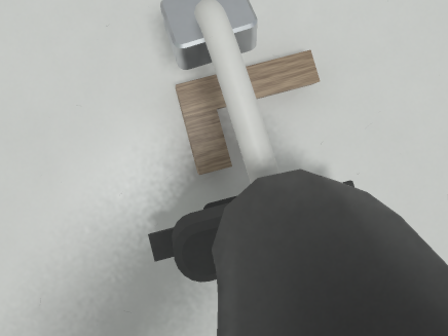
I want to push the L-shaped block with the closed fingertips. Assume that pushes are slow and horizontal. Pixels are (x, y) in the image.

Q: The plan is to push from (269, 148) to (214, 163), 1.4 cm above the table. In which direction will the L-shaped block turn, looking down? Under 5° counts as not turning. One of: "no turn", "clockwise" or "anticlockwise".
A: clockwise
